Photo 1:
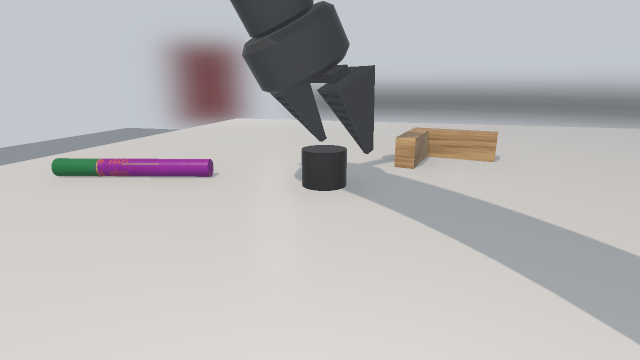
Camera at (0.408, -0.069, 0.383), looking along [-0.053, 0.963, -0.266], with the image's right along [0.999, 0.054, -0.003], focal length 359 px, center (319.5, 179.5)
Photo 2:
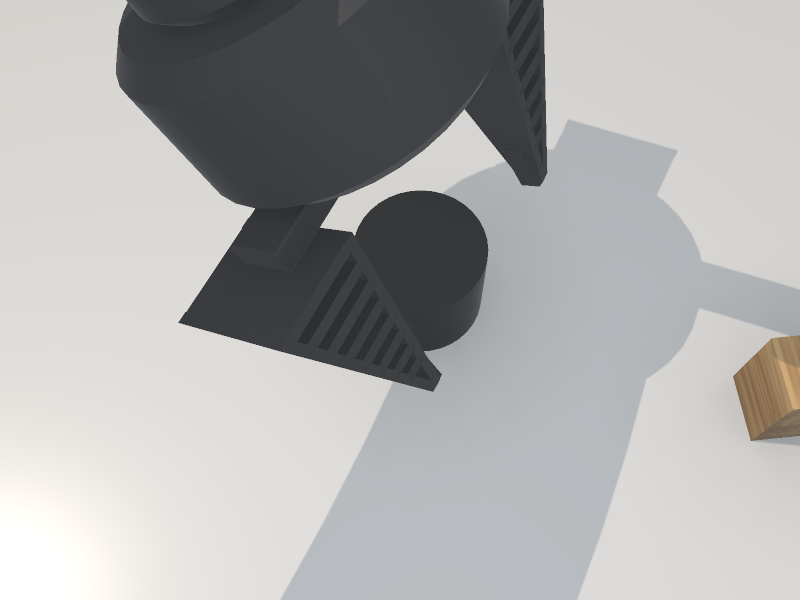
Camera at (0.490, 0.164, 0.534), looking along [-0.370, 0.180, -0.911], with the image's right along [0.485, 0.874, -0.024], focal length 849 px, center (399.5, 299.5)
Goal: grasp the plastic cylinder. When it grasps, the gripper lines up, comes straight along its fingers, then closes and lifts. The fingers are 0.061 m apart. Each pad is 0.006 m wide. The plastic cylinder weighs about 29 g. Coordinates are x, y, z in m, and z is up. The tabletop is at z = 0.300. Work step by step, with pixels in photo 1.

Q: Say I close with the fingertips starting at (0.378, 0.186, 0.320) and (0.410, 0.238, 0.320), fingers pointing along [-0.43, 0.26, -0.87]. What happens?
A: Open fingertips: (298, 169) and (341, 155)
Their height above the table: 0.020 m
Way in: clear.
The fingers overlap it by 0.013 m from their tips.
Width at the pads: 0.036 m
Once gripped, the pads press on it head-on.
Weight: about 29 g
Center of mass: (324, 166)
The pads can hold that.
Answer: It's held firmly, and lifts cleanly.
